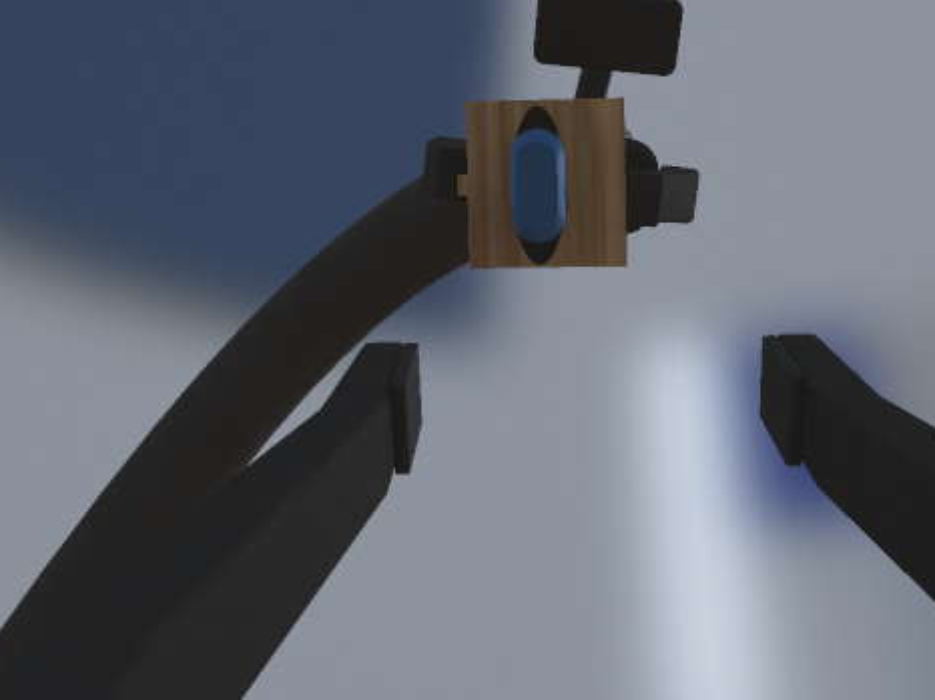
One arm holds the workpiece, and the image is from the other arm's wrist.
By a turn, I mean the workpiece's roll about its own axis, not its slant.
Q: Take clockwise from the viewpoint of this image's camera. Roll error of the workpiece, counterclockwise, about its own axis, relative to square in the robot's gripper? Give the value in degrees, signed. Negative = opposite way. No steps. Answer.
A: 9

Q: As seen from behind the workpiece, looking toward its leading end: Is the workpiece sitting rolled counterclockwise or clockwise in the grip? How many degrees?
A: clockwise, 9°

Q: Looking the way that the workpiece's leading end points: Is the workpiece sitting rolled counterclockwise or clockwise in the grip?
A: clockwise
